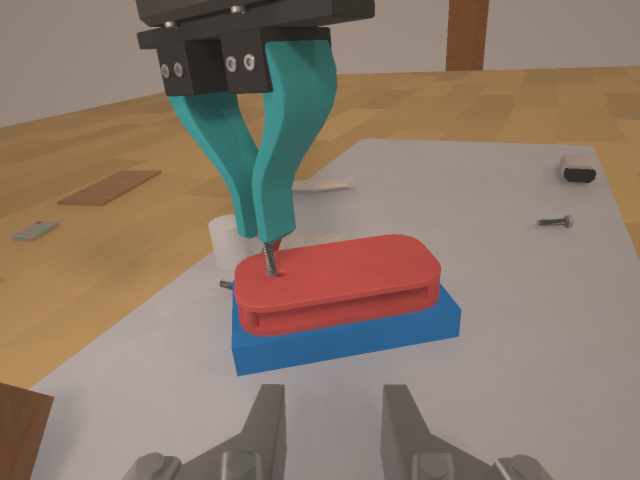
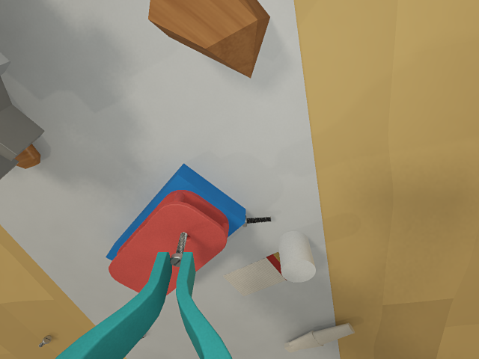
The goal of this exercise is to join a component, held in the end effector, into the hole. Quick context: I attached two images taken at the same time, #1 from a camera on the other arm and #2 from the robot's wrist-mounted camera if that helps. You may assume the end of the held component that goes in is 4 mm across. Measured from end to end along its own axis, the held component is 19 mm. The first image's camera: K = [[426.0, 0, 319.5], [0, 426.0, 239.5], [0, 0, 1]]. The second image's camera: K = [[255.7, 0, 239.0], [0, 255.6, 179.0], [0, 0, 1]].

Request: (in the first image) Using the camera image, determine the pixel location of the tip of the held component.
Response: (272, 274)
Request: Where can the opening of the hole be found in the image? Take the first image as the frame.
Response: (280, 273)
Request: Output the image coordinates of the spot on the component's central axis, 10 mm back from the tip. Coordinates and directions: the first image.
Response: (269, 251)
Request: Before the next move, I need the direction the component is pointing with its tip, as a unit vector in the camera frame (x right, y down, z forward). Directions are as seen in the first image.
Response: [0.08, 0.92, 0.38]
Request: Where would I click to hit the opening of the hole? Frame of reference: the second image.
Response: (186, 238)
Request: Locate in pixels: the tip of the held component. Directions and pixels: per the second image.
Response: (184, 234)
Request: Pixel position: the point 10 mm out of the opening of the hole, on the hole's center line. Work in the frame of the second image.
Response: (182, 251)
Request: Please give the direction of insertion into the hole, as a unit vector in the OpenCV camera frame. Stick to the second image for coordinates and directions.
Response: [0.05, -0.51, 0.86]
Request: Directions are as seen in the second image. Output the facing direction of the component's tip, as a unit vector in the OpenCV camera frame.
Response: [0.00, -0.55, 0.83]
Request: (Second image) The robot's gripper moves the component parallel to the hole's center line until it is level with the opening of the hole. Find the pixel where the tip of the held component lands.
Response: (185, 231)
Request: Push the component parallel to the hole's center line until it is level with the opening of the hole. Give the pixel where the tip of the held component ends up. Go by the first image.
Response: (272, 278)
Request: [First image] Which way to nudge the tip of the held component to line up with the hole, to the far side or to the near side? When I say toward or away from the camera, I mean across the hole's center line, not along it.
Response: Far side
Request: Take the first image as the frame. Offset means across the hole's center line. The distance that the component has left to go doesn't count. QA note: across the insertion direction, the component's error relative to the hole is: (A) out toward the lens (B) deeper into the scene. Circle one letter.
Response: A
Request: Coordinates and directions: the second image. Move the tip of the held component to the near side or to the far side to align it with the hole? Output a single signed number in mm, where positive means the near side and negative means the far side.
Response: -4.6
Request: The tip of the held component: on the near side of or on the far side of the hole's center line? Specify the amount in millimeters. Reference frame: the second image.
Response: 4.6 mm to the near side
